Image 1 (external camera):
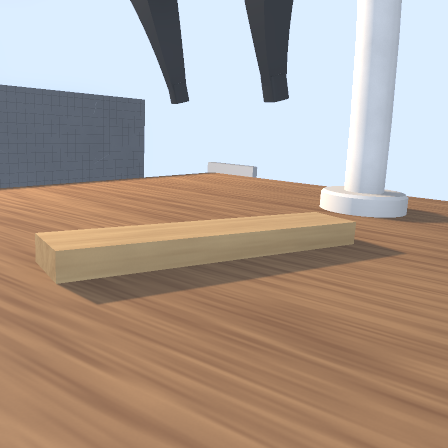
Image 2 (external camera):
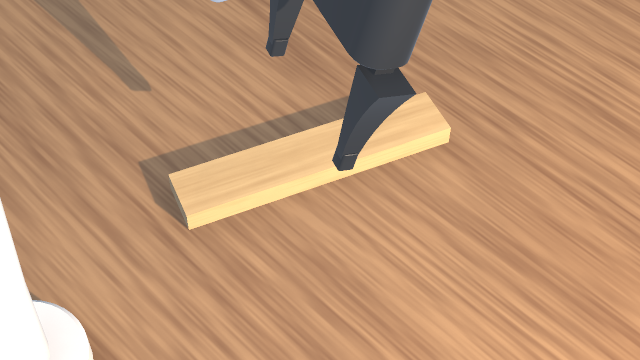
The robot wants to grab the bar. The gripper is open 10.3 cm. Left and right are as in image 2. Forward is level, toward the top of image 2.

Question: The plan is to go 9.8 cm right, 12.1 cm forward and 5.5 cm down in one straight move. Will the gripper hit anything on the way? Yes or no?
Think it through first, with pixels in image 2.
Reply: Path of the gripper's tip: (306, 105) to (431, 43)
Height above the table: 9.6 cm to 4.2 cm
Nothing is in the way.
Answer: No
